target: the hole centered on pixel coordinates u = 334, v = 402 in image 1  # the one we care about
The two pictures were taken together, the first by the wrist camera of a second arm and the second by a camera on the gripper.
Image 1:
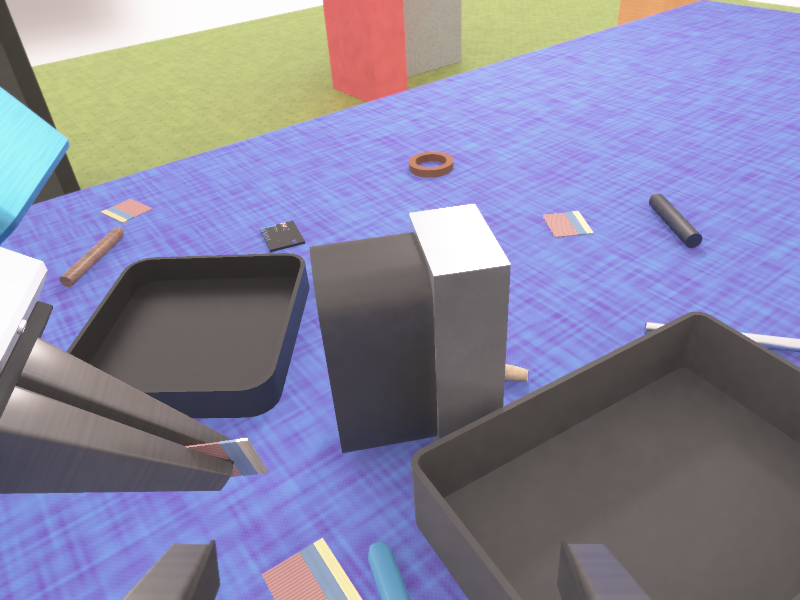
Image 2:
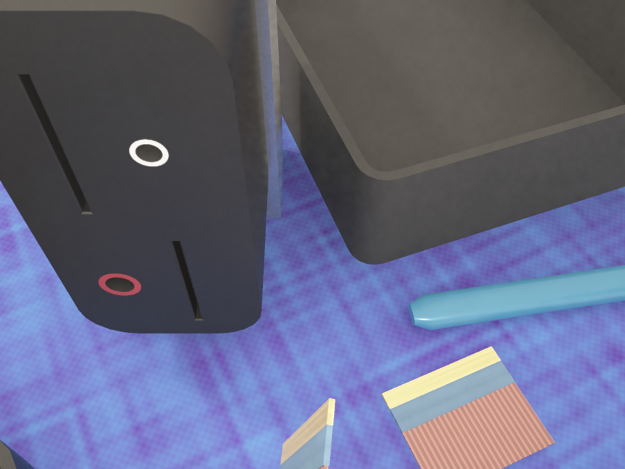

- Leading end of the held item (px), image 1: [258, 456]
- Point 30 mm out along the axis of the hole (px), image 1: [261, 414]
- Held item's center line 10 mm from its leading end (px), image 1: [231, 459]
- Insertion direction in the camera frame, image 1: [0.98, -0.15, 0.11]
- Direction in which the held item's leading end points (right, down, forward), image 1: [0.99, -0.13, 0.00]
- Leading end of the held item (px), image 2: [306, 423]
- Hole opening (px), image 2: [188, 284]
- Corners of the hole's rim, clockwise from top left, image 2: [171, 242], [179, 242], [201, 319], [195, 319]
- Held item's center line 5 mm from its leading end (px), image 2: [303, 453]
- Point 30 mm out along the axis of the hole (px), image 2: [169, 428]
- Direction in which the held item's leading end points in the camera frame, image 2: [0.10, -0.83, 0.55]
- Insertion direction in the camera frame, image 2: [0.00, -0.81, 0.59]
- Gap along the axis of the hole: 30 mm
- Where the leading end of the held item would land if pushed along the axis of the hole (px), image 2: [306, 276]
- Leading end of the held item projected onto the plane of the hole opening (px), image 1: [339, 441]

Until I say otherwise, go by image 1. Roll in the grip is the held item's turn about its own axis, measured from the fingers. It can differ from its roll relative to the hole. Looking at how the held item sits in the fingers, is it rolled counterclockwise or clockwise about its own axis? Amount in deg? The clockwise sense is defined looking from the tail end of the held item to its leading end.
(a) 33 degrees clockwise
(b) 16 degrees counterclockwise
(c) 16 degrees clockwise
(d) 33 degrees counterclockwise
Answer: c

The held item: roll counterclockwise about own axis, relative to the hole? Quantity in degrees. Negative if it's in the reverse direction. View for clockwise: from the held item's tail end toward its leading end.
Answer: -16

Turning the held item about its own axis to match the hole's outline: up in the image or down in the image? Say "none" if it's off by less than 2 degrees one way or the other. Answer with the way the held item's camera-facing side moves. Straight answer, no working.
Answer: Up

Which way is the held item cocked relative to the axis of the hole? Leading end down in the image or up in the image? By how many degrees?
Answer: Down, 3 degrees

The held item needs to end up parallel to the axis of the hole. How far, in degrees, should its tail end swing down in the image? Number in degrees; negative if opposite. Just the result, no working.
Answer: 3

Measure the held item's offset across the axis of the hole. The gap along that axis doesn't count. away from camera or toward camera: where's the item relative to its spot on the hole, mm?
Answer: toward camera, 19 mm

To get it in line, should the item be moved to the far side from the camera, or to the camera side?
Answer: To the far side from the camera, 19 mm.

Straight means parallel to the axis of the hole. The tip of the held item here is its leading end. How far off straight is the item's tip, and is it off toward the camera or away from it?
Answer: 6°, toward the camera

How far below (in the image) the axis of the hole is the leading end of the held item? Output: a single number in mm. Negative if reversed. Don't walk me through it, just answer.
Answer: 15

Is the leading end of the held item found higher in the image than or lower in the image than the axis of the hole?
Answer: Lower
